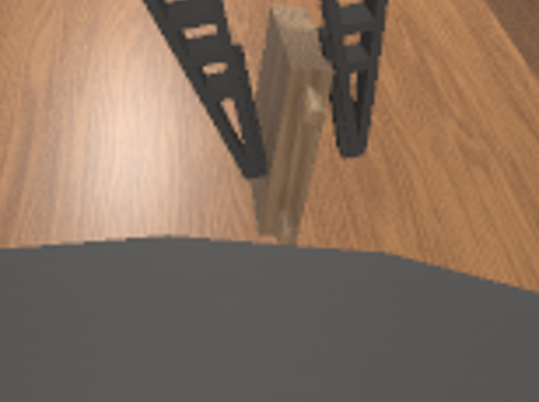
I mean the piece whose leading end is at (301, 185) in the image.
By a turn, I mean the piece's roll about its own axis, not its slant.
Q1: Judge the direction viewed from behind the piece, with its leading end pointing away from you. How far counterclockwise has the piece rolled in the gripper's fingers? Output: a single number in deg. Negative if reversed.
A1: 19.4

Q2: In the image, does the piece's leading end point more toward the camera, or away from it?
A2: Toward

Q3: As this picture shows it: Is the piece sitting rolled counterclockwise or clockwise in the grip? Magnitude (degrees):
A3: 19.4° clockwise

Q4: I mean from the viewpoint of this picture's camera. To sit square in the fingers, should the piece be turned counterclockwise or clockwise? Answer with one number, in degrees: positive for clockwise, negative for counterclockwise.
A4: -19.4
